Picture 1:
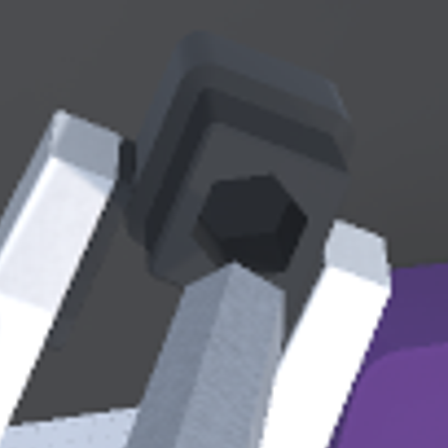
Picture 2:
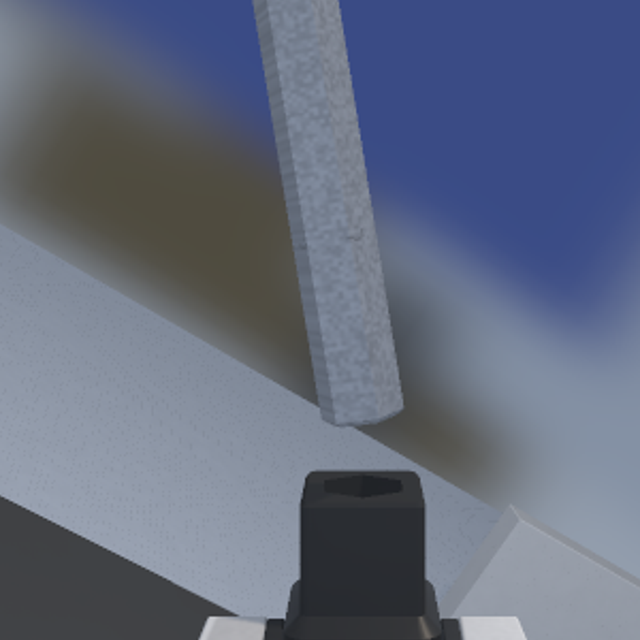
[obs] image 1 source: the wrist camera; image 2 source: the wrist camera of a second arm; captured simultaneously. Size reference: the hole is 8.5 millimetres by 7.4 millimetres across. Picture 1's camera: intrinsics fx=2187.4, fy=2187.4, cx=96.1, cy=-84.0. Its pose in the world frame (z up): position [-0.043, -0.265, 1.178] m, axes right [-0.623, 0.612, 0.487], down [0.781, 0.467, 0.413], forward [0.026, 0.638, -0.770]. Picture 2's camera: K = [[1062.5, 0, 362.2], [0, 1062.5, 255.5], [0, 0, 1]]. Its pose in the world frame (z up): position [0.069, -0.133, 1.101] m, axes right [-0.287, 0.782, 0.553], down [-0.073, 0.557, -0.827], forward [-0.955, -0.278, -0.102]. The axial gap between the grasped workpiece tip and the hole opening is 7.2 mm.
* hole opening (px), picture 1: (249, 227)
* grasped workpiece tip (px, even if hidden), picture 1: (234, 314)
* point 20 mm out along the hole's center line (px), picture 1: (272, 328)
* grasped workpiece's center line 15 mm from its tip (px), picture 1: (213, 386)
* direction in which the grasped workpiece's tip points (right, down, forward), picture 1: [0.15, -0.12, 0.98]
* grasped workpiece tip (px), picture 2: (363, 418)
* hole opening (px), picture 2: (362, 485)
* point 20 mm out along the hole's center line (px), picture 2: (362, 273)
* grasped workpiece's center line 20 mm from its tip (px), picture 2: (327, 198)
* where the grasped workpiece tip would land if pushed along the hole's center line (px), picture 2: (363, 497)
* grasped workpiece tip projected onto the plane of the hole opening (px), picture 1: (228, 278)

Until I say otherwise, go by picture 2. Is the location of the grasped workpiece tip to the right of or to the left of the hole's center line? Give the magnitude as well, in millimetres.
0 mm

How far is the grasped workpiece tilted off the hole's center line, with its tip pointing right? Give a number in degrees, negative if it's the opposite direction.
9

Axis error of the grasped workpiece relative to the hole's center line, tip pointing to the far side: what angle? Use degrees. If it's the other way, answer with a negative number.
0

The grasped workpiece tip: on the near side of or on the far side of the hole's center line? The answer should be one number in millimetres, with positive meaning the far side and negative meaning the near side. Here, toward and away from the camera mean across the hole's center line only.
-4

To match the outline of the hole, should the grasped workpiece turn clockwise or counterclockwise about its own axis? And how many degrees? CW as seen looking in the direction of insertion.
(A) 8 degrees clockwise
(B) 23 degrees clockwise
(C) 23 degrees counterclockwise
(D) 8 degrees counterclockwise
B
